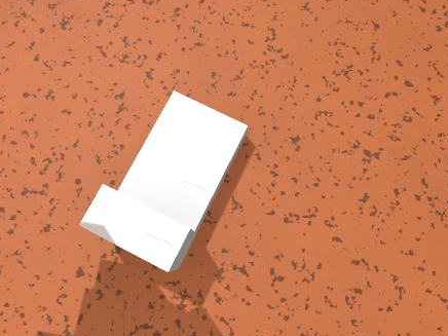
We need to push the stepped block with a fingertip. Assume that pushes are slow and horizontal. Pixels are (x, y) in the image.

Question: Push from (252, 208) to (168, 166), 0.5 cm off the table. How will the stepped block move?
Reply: It slides, and turns counterclockwise by about 35° (seen from above).
